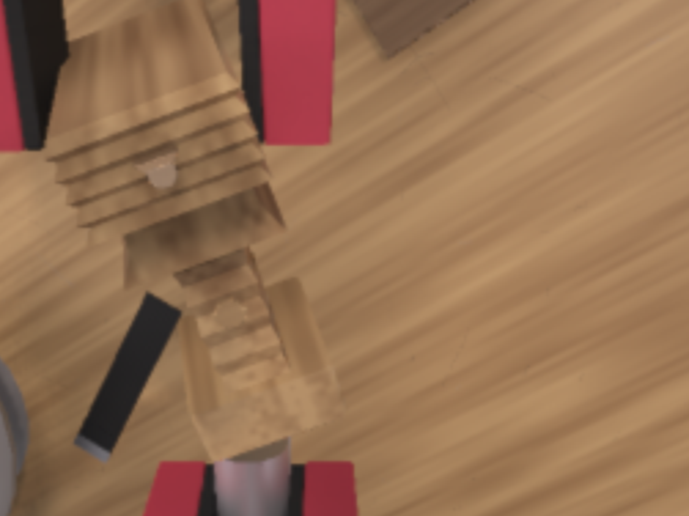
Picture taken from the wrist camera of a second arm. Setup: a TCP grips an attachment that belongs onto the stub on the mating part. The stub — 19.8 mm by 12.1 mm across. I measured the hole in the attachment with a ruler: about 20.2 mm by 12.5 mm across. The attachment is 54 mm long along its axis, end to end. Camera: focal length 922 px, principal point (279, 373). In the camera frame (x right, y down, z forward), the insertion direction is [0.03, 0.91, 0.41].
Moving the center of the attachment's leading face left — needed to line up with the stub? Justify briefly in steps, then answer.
Leading end at (267, 387), stub at (252, 432)
Gap along the axis ≈ 9.3 mm
Pushed straight on, it lands at (269, 439)
Its miss has a component of 16.6 px right
Scale that way ≈ 6.1 px/mm
Offset = 16.6 / 6.1 = 2.7 mm
=> yes

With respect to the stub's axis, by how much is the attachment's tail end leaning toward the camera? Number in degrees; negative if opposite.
+10

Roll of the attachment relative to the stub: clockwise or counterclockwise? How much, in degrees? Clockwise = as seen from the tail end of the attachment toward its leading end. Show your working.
Across its leading end, its midline runs from (203, 409) to (330, 364)
Matched to the stub, that would run from (203, 402) to (332, 371)
So it's rolled about 11° counterclockwise
=> counterclockwise, 11°

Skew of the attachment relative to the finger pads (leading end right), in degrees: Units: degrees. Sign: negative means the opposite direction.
+15

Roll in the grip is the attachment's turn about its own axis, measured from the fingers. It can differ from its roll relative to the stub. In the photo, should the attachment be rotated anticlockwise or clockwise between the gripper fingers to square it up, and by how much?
It should be rotated 12° clockwise between the fingers.

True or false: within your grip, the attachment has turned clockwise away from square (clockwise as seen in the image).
False

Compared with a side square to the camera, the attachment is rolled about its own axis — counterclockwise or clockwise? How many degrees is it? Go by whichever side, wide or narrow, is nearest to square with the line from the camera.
clockwise, 4°

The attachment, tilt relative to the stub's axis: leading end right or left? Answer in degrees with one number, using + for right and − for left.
+16

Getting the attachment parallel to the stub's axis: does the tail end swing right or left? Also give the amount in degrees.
right, 16°

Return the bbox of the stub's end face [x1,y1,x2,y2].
[213, 406, 290, 462]

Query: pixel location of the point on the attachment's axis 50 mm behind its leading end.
(145, 87)

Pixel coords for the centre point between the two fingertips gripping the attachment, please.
(155, 136)

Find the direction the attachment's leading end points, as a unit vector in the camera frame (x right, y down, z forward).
[0.31, 0.78, 0.54]

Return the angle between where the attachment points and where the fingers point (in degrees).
19°

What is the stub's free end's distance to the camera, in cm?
15.3 cm

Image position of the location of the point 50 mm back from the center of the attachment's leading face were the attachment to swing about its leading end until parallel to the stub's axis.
(252, 55)
